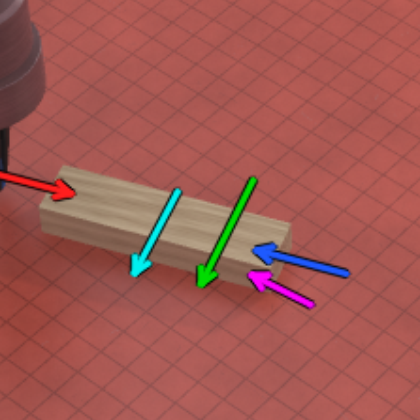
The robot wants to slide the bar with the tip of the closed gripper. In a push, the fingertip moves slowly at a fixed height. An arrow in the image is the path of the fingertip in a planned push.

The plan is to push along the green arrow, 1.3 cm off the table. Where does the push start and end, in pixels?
From (253, 180) to (201, 284)

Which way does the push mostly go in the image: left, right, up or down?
down

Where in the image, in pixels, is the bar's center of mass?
(165, 227)

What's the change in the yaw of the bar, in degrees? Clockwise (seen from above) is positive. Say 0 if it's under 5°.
41
